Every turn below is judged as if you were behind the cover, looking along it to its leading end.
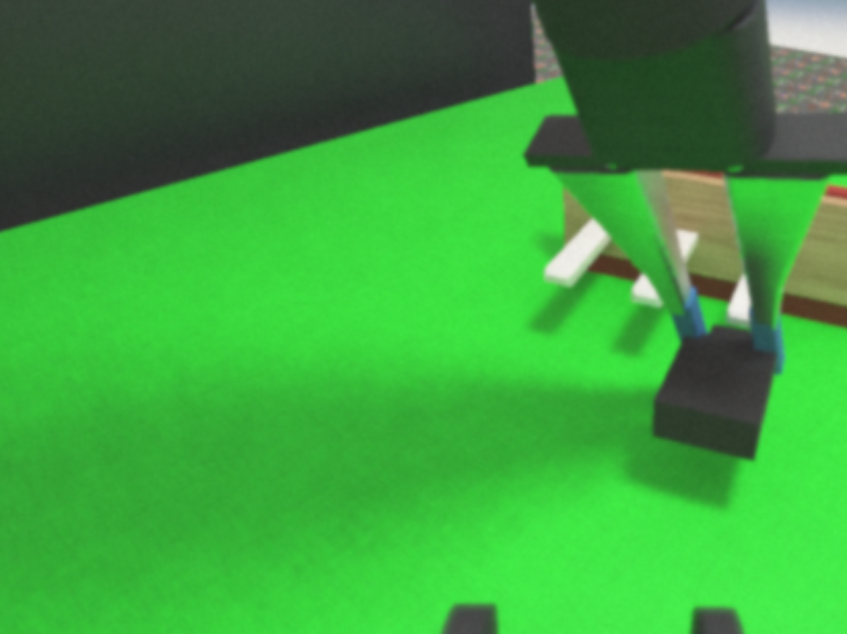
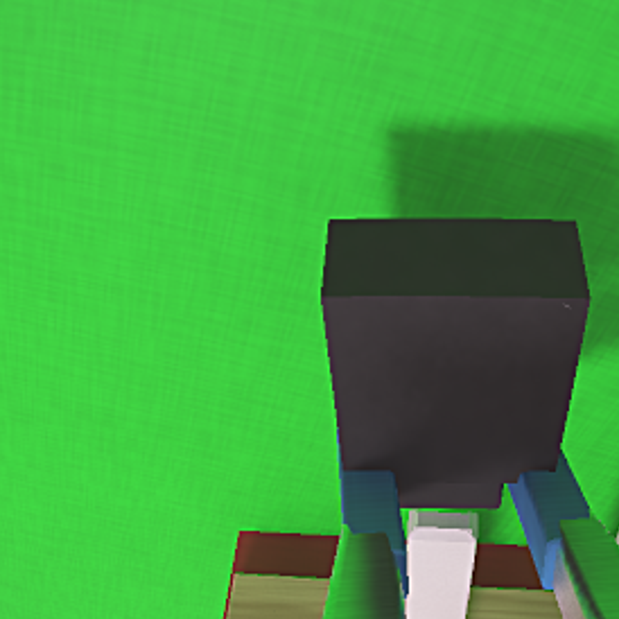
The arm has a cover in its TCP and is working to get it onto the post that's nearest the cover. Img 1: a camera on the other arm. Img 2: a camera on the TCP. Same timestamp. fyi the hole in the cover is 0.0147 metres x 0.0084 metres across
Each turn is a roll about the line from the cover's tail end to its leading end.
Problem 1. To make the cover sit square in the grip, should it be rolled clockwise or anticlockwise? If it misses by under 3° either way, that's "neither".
Anticlockwise
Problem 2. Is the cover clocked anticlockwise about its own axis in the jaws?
No
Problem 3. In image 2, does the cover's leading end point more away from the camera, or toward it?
Away
